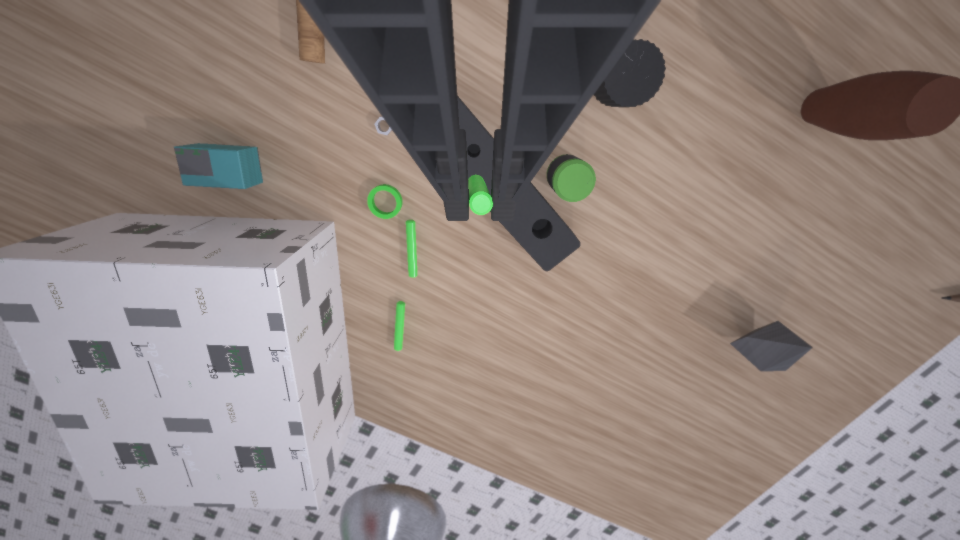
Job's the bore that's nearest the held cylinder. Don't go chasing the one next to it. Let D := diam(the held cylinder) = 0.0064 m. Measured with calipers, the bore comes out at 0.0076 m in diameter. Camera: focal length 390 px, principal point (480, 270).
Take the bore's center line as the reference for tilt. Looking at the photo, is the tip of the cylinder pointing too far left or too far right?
It's pointing too far left.
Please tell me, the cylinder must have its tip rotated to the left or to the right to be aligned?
To the right.
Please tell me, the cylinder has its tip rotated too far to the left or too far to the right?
Too far to the left.
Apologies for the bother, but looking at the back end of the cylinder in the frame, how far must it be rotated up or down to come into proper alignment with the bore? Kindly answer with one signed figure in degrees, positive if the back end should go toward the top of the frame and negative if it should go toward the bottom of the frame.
-3°
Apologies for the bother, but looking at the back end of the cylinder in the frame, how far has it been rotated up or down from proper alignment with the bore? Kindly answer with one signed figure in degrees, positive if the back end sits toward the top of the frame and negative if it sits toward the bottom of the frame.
+3°
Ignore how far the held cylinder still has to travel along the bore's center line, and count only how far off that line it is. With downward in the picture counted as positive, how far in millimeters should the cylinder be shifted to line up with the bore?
-2.3 mm
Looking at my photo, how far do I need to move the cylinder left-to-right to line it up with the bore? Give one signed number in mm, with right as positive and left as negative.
-2.1 mm
